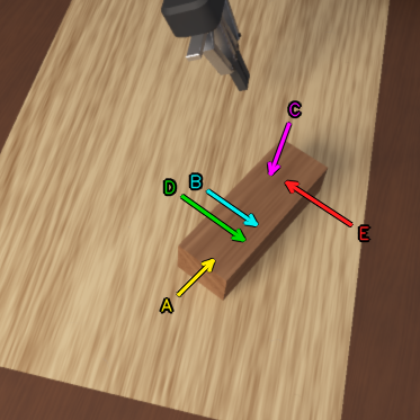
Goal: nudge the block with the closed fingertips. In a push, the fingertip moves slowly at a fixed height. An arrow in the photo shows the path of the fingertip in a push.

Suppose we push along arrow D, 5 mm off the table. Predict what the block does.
It slides, and turns counterclockwise by about 25° (seen from above).

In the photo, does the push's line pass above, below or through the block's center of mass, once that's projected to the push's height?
Below it

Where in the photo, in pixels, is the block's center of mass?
[253, 216]

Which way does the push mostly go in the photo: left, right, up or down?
right

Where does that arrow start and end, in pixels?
From [182, 196] to [243, 239]
